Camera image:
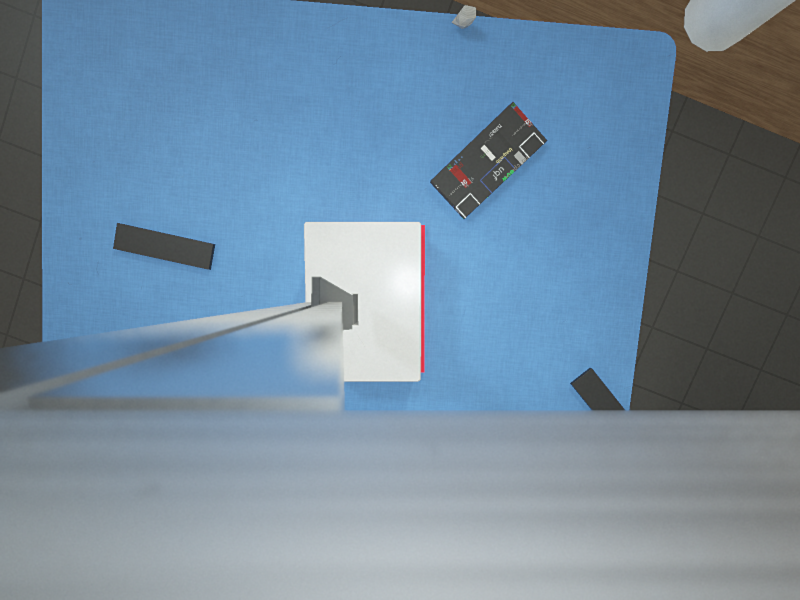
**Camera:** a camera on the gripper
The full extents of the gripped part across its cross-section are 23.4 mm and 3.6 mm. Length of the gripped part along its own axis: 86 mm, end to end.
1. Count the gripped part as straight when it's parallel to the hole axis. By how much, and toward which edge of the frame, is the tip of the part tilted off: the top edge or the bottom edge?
8° toward the bottom edge
